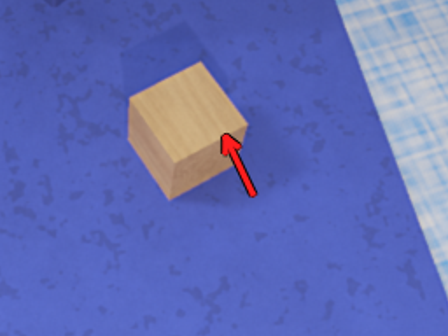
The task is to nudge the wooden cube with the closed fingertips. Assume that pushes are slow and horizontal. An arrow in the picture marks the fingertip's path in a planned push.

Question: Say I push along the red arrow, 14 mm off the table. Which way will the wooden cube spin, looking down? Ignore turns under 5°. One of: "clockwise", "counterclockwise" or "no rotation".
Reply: counterclockwise
